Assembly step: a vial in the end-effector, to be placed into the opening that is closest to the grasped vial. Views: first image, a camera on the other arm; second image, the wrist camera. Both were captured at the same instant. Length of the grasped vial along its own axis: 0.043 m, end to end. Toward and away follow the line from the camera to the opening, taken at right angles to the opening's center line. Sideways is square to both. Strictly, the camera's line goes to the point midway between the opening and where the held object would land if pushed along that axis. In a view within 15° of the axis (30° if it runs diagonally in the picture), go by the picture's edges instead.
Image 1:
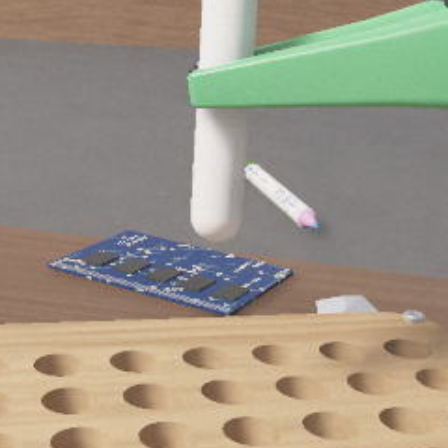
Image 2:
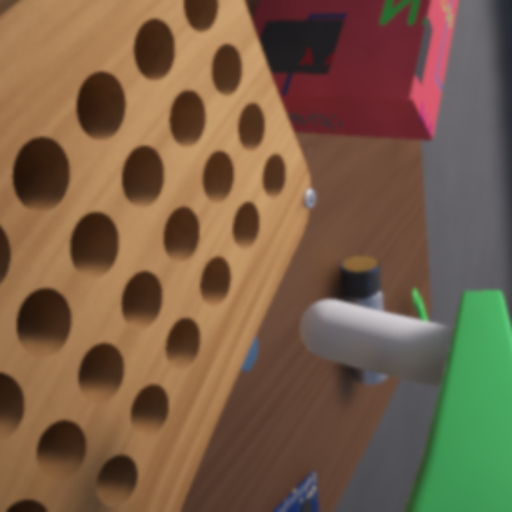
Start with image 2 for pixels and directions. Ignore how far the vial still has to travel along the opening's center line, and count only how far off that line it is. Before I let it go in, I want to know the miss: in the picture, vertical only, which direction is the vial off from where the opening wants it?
Up
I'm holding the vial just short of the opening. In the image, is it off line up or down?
up
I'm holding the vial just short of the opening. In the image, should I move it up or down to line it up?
down
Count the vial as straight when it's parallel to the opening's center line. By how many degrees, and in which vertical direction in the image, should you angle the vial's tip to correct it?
4° down
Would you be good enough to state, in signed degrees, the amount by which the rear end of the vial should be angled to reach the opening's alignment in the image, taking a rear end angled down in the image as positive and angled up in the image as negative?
-4°
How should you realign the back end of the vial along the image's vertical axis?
Tilt it up
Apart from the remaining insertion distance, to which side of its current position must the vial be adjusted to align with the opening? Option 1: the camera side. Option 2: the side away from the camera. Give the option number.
1
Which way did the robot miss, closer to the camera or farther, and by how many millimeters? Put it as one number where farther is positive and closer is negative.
+3.0 mm
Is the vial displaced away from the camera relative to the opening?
Yes
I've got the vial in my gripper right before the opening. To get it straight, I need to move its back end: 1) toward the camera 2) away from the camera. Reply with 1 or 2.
1
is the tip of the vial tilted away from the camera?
no
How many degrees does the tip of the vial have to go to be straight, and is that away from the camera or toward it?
6°, away from the camera
